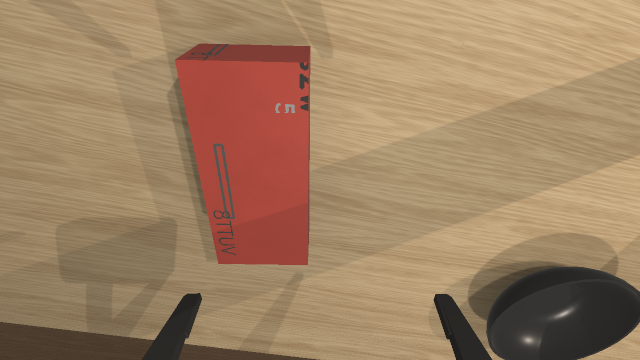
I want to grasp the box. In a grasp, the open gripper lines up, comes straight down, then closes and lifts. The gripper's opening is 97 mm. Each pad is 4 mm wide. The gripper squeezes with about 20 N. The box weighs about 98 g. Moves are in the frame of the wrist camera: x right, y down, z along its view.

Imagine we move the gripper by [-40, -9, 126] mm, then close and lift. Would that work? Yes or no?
Yes

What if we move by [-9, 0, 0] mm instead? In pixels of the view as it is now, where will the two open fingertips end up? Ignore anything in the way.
[179, 295] and [412, 296]

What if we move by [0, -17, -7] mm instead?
[195, 258] and [440, 259]
